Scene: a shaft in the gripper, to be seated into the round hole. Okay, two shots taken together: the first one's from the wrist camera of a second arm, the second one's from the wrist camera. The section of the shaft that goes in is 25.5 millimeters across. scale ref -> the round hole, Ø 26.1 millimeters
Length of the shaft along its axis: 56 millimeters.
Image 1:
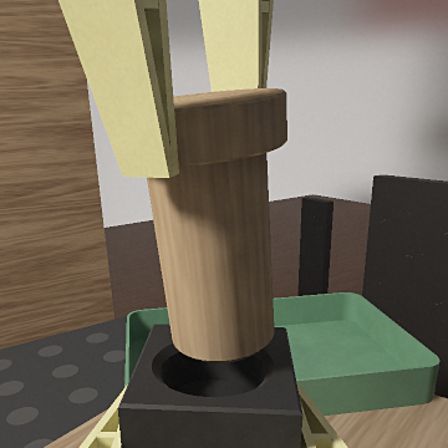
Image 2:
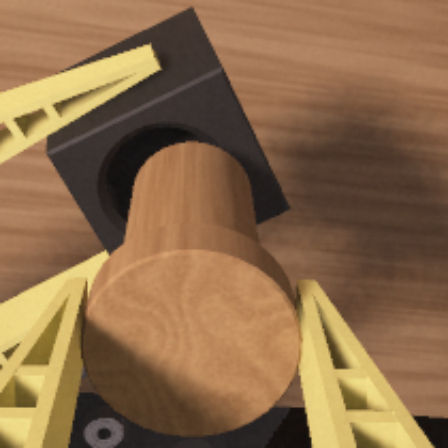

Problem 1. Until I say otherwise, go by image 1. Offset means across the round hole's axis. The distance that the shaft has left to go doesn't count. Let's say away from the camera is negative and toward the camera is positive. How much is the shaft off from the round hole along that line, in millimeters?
-5 mm
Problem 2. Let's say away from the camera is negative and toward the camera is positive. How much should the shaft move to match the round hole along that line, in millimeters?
+5 mm
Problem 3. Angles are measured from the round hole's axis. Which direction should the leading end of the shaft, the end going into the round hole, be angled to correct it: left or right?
left
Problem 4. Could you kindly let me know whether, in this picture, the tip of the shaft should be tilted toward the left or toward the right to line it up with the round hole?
The tip should be tilted toward the left.
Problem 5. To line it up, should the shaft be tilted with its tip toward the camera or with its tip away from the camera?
Tilt it 5° with its tip toward the camera.
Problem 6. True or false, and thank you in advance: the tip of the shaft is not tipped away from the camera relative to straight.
False
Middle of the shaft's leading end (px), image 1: (223, 338)
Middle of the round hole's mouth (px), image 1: (212, 363)
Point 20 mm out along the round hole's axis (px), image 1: (212, 286)
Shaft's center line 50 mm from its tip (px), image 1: (202, 130)
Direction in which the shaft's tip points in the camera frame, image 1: [0.10, 0.88, 0.46]
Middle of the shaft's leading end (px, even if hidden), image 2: (192, 193)
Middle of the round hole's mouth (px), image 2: (165, 185)
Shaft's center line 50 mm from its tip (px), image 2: (191, 327)
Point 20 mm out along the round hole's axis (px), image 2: (175, 230)
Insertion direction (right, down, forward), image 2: [-0.12, -0.39, 0.91]
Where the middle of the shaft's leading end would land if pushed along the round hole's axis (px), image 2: (189, 184)
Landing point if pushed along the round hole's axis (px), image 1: (223, 354)
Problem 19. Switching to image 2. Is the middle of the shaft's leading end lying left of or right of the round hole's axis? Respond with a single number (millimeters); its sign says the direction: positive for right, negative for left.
5
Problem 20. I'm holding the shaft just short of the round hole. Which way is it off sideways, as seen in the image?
Right.
